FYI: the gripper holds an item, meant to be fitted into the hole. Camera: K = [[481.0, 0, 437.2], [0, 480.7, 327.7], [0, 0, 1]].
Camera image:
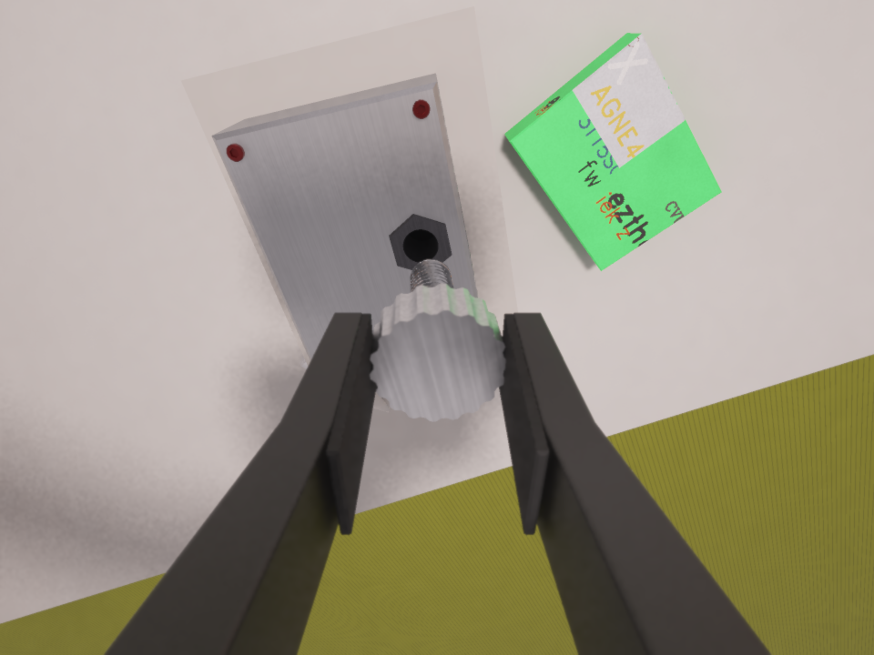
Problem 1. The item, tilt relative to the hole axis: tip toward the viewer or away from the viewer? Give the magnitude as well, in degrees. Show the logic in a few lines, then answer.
Tip at (430, 277)
30 mm back along its center line: (437, 350)
If it were straight, that would be at (430, 350)
The difference has a component of 0.2 px away from the viewer
At about 4.49 px/mm, that's 0.2 / 4.49 = 0.0 mm
Its back end leans asin(0.0 / 30) = 0° that way
=> 0°
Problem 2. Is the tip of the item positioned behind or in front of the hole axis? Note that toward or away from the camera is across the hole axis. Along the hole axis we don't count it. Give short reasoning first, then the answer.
Tip at (430, 277), hole at (420, 246)
Gap along the axis ≈ 40.3 mm
Pushed straight in, it lands at (430, 219)
Its miss has a component of 27.2 px toward the viewer
Scale that way ≈ 3.05 px/mm
Offset = 27.2 / 3.05 = 8.9 mm
=> in front
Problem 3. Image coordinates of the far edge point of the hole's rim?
(420, 262)
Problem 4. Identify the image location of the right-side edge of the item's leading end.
(450, 278)
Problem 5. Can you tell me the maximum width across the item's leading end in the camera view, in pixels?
41 px
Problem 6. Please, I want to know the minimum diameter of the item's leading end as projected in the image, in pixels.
36 px
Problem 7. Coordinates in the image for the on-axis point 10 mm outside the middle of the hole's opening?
(420, 259)
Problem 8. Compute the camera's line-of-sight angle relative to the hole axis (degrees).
23°
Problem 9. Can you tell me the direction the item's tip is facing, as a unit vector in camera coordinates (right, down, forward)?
[-0.05, -0.53, 0.84]
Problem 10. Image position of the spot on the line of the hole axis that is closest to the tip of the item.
(417, 310)
